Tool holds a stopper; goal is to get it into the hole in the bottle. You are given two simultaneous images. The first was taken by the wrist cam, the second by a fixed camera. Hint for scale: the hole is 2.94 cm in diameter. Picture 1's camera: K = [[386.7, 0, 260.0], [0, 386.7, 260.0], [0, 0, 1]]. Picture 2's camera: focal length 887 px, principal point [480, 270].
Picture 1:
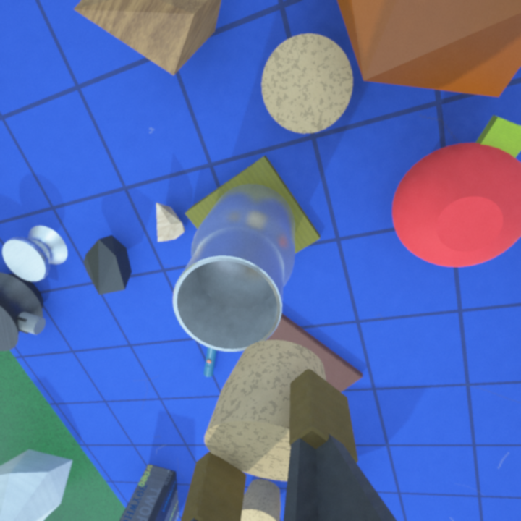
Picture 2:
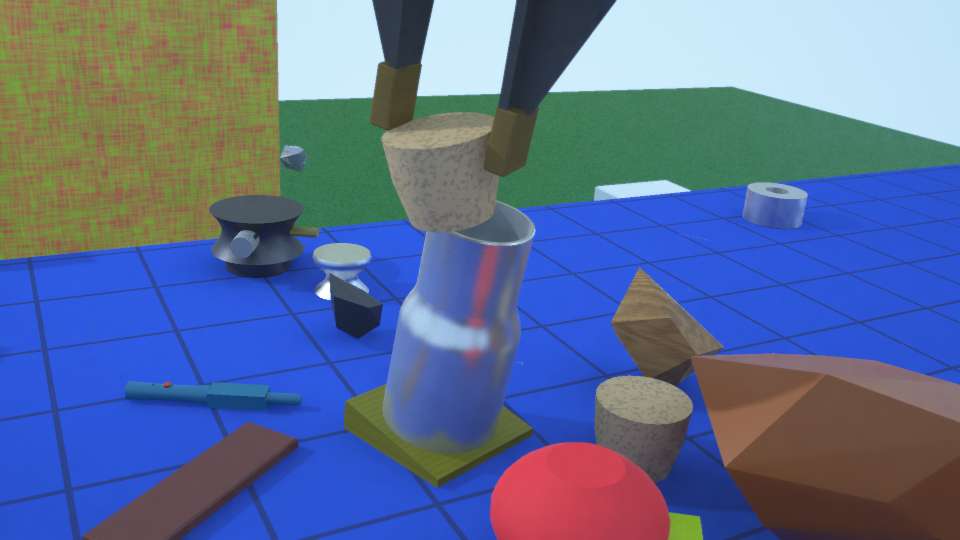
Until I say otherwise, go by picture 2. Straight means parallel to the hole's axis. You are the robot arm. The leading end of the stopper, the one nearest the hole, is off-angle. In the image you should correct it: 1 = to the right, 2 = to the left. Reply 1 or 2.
2
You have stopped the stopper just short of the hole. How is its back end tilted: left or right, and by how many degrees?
Left, 19°
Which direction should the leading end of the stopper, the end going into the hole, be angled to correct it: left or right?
left
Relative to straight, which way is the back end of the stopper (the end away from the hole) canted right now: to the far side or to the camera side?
Far side
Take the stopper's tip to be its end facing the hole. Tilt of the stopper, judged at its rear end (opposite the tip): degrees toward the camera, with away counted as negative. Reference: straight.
-2°
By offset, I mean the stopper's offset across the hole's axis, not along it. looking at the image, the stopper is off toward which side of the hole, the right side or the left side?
the left side
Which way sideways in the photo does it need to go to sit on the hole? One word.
right
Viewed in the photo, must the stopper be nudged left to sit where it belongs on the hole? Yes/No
No
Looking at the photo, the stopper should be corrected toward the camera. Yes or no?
No
